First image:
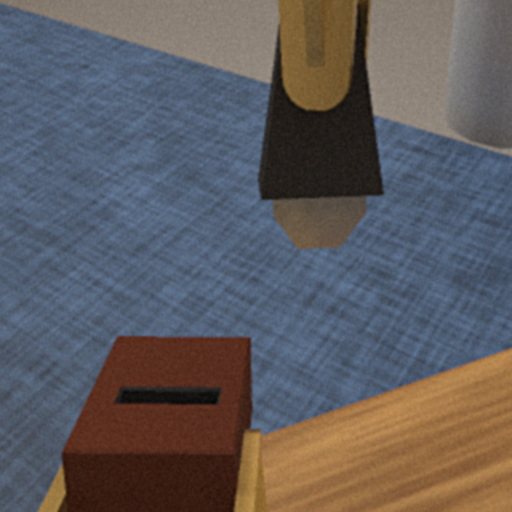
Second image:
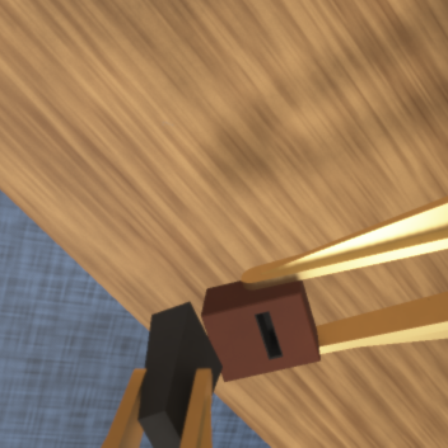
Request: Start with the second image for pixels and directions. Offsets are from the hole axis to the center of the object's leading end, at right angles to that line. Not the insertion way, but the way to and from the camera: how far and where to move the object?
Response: 21 mm farther from the camera
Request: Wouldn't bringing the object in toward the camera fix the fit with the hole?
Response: No
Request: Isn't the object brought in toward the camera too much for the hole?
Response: Yes
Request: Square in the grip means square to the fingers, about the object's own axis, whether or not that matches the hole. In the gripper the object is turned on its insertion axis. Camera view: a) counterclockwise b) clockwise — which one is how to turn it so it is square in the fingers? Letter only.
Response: b
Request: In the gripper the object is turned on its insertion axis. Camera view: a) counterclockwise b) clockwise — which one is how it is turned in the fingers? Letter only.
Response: a
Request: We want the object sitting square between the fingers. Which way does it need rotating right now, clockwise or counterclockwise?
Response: It needs rotating clockwise, by 21°.
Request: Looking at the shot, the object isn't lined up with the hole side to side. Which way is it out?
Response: Left
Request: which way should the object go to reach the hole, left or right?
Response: right
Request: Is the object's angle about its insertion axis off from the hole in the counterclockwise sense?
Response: Yes.
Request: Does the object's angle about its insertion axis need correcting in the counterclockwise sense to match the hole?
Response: No.
